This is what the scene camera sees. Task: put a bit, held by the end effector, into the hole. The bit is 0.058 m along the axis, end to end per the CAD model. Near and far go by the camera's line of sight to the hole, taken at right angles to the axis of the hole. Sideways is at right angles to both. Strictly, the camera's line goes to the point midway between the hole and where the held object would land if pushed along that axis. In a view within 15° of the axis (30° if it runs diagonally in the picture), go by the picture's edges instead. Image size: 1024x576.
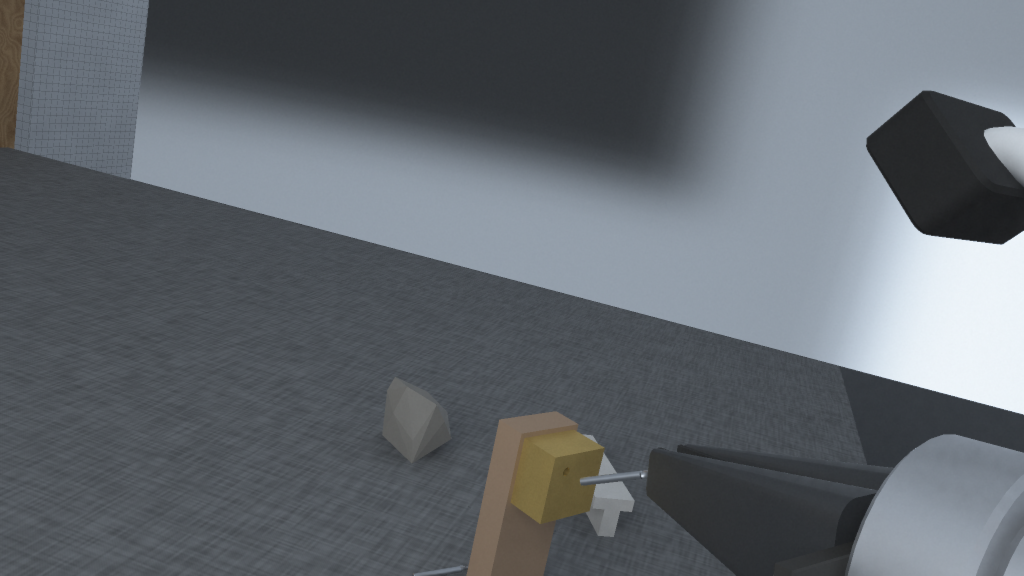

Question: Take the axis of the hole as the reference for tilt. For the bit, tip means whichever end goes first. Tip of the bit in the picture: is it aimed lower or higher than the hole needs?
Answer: lower

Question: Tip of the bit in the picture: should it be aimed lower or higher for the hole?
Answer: higher
